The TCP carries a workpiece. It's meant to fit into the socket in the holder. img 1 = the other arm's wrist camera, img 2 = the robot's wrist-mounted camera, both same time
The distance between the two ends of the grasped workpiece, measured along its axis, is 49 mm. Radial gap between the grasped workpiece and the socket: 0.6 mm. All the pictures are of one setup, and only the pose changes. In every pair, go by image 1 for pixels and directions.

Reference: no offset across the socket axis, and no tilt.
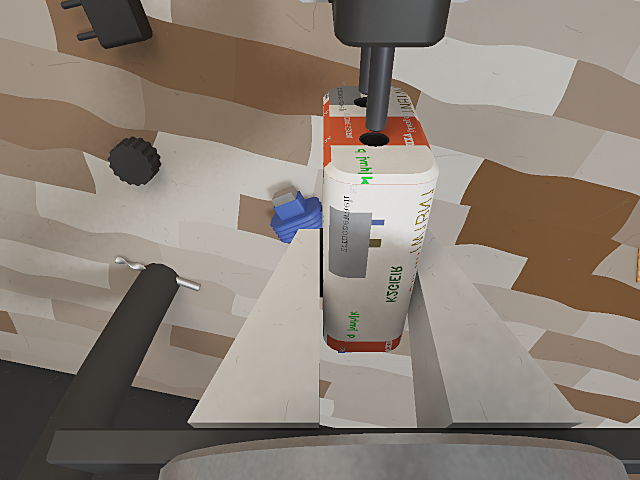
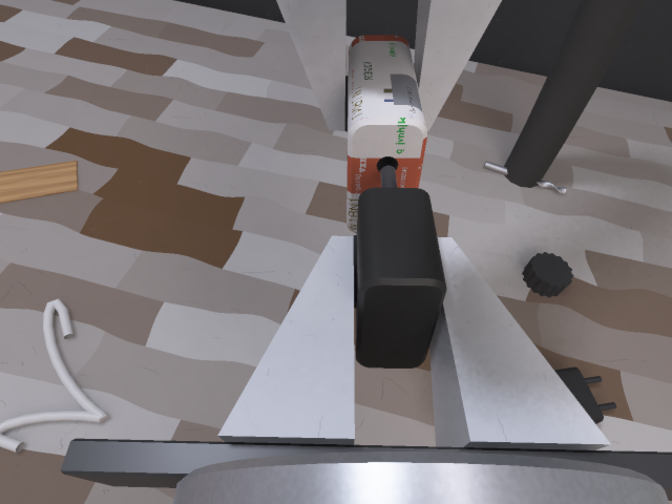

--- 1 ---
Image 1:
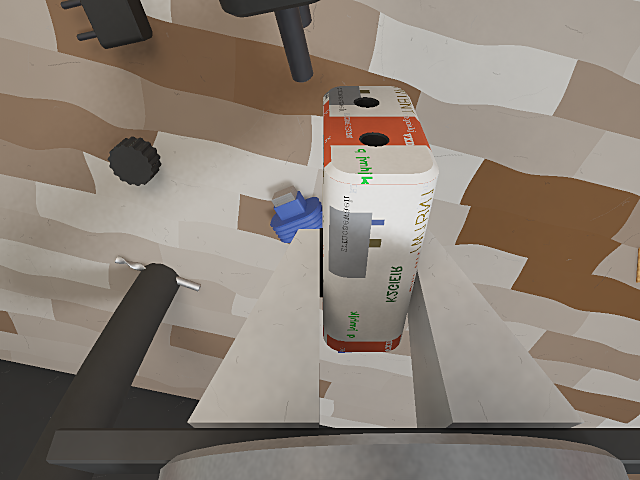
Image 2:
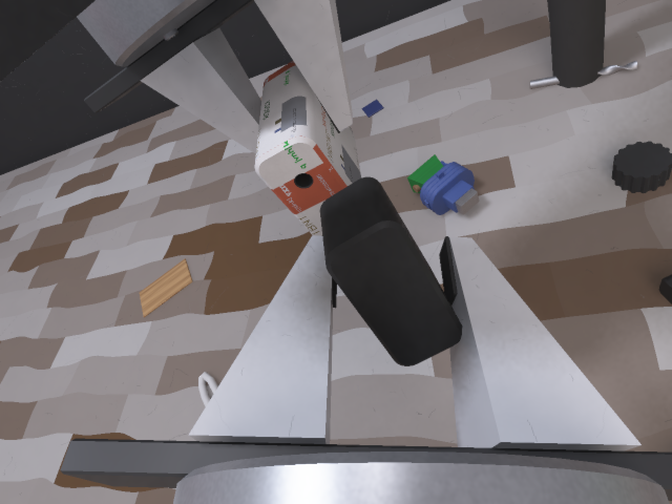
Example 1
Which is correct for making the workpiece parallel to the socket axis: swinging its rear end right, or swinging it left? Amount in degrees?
9.6° right
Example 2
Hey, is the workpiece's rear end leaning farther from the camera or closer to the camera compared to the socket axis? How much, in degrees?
17.0° closer
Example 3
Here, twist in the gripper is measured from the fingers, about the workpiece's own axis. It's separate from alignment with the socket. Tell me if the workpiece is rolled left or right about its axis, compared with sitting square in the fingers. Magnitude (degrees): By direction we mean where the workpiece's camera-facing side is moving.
31.7° right
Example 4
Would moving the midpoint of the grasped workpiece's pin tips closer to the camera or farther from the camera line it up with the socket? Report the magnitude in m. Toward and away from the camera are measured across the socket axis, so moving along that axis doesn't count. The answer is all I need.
0.004 m closer
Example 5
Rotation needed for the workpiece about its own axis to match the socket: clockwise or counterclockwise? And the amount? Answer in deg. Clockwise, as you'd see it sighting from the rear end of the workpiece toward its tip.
0.0°

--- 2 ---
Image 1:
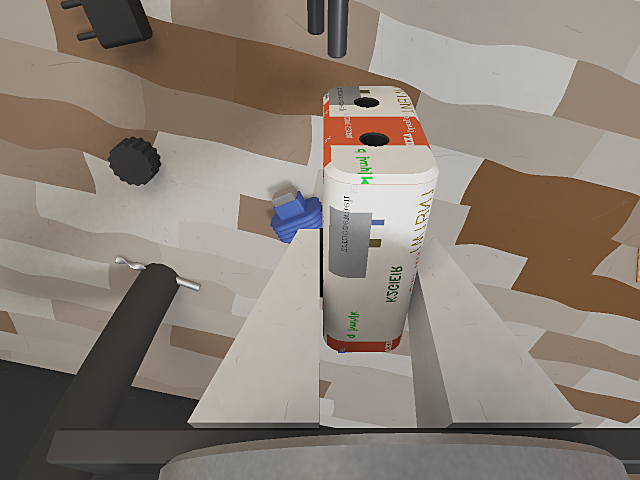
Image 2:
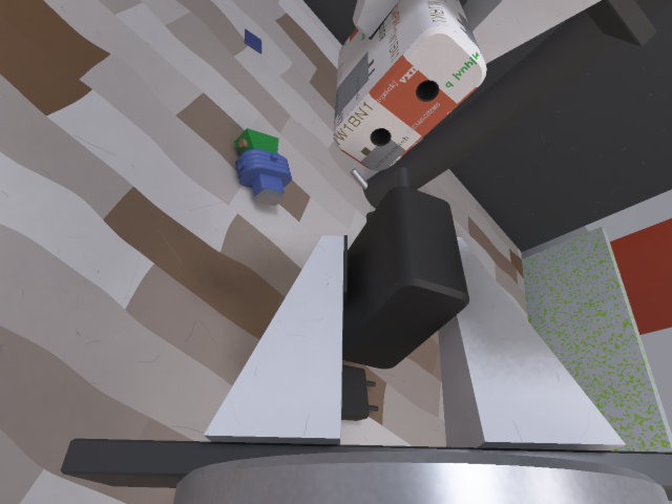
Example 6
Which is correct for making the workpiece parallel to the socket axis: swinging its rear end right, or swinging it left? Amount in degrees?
0.0°
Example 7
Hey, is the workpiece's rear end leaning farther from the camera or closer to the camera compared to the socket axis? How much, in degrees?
0.0°
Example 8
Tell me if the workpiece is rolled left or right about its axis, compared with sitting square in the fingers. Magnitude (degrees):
23.3° left
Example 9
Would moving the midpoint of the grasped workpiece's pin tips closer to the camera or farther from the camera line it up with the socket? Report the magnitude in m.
0.018 m closer
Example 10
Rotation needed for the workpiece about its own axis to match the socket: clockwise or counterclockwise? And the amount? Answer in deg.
14.9° clockwise

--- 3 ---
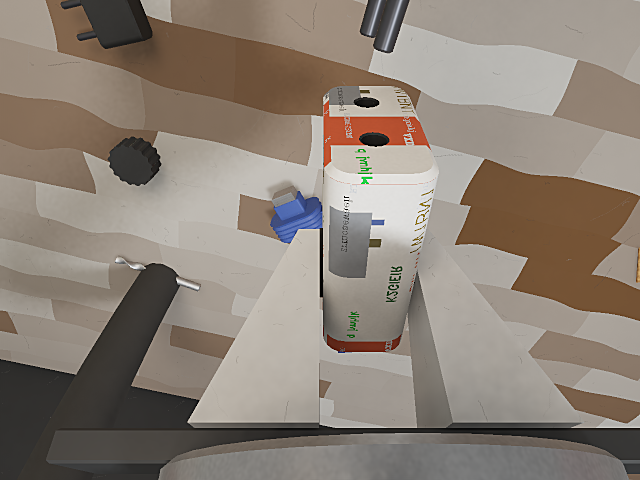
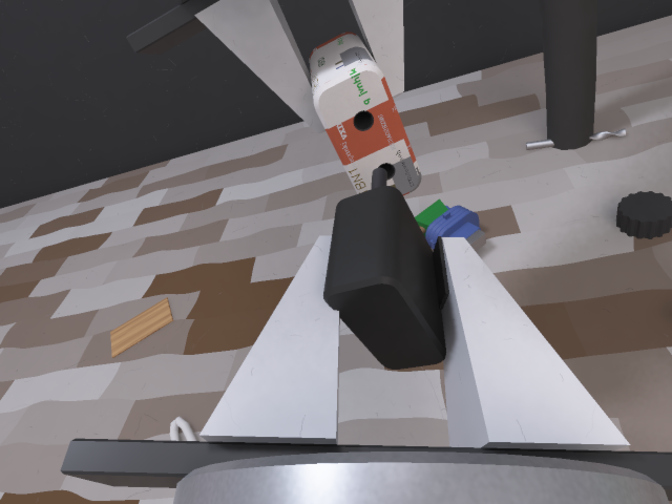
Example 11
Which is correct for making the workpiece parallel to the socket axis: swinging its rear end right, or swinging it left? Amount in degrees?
13.3° left
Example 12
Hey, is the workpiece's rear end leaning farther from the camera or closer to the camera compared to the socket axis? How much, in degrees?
9.3° farther
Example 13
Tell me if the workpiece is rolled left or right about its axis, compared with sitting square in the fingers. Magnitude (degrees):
27.7° right
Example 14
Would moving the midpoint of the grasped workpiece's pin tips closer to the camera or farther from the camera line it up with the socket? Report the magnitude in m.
0.011 m closer
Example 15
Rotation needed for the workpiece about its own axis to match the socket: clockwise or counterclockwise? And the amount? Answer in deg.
3.0° clockwise
